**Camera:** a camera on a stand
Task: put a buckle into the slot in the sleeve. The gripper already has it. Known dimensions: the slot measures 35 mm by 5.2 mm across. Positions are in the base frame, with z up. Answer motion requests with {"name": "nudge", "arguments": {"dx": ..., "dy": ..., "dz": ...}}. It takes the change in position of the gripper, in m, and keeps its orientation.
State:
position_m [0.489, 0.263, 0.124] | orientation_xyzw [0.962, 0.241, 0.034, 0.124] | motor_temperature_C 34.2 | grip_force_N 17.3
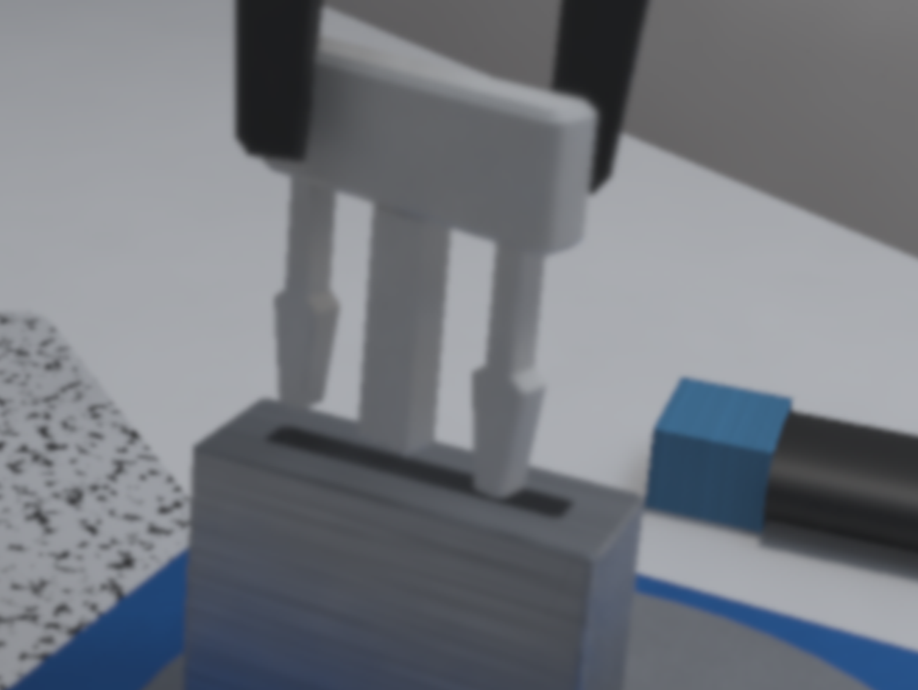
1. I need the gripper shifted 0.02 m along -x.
{"name": "nudge", "arguments": {"dx": -0.020, "dy": 0.000, "dz": 0.000}}
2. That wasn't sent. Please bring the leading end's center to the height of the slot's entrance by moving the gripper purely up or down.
{"name": "nudge", "arguments": {"dx": 0.000, "dy": 0.000, "dz": -0.006}}
